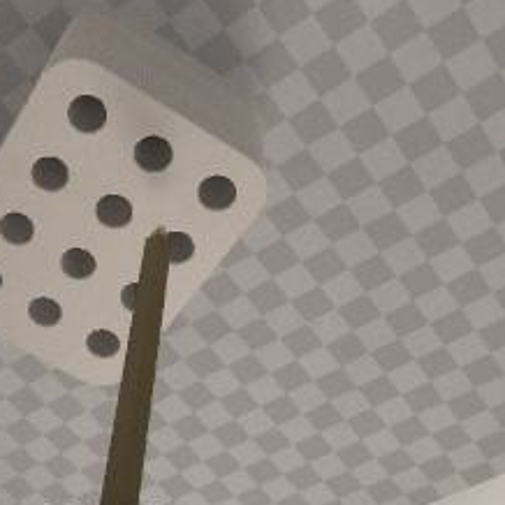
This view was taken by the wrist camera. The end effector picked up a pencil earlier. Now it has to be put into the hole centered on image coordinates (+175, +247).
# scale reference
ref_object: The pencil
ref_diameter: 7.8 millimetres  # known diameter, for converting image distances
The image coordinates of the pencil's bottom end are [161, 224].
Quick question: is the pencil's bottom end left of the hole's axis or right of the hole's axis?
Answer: Left
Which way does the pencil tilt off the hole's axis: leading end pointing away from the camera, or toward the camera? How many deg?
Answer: Toward, 3°
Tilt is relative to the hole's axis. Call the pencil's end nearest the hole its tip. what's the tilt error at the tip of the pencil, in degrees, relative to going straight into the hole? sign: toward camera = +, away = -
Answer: +3°
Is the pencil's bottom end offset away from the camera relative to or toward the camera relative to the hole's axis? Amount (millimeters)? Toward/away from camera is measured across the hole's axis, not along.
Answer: Toward, 11.1 mm
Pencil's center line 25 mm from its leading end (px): [153, 277]
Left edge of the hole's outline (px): [157, 245]
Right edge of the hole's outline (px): [193, 249]
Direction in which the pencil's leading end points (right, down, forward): [0.12, -0.59, 0.80]
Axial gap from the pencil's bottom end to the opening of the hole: 7.8 mm
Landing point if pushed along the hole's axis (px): [163, 211]
